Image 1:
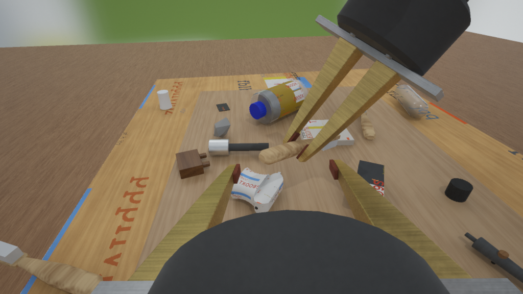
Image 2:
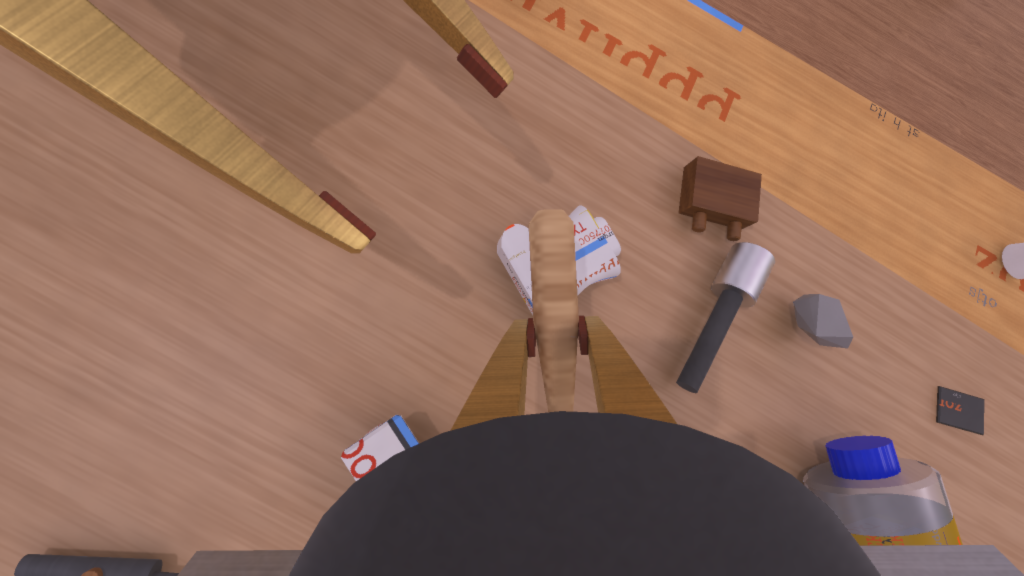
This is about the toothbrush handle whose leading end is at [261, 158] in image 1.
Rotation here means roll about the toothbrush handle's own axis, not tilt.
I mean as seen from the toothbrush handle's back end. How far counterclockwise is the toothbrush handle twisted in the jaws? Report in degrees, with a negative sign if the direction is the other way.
-17

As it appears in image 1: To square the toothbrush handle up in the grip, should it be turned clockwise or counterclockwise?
Clockwise

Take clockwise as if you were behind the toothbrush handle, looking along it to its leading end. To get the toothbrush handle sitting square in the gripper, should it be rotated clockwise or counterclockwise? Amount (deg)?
Counterclockwise, 17 degrees
